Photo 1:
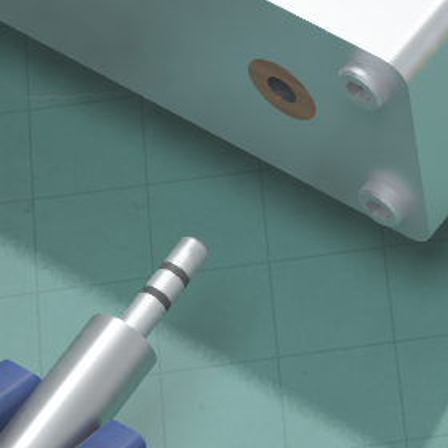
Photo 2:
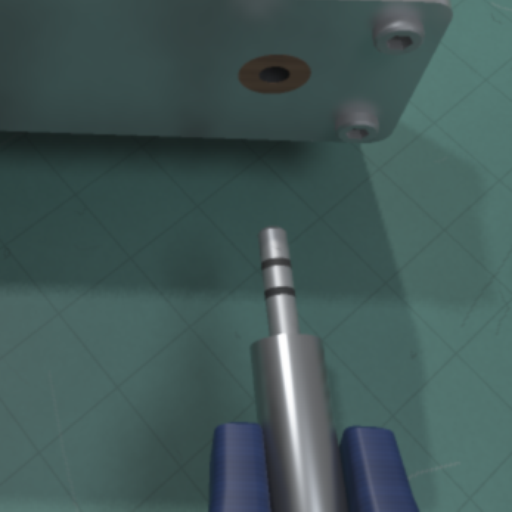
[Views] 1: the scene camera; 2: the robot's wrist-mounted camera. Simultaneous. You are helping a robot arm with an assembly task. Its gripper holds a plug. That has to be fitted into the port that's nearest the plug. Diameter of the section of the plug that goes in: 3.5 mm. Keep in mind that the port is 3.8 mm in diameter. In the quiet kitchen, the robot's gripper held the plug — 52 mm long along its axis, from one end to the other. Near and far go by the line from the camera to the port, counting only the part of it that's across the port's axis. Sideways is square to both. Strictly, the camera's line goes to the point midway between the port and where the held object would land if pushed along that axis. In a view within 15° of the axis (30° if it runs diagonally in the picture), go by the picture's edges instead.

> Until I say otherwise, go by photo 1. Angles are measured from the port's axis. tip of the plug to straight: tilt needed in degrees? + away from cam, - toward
-1.8°

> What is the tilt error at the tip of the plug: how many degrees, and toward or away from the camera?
1.8° away from the camera

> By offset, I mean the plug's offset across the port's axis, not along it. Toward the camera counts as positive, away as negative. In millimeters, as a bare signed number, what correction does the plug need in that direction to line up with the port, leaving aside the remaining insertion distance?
7.6

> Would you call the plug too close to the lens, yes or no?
No

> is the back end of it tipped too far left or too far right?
right

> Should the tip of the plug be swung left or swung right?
It should be swung right.

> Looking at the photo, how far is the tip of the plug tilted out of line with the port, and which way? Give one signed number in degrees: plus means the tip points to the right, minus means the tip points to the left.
-3.1°

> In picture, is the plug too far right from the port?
Yes

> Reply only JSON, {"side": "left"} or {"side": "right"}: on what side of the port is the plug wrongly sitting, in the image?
{"side": "right"}

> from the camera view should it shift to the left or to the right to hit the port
to the left
